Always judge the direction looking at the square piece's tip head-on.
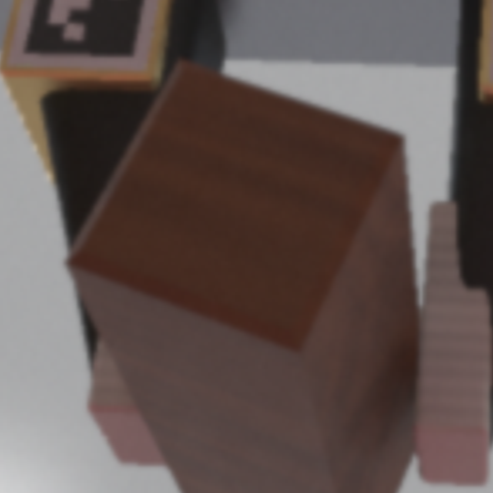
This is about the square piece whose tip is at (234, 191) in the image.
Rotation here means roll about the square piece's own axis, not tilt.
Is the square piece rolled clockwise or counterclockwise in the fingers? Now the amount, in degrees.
clockwise, 19°

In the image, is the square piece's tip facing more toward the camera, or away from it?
toward
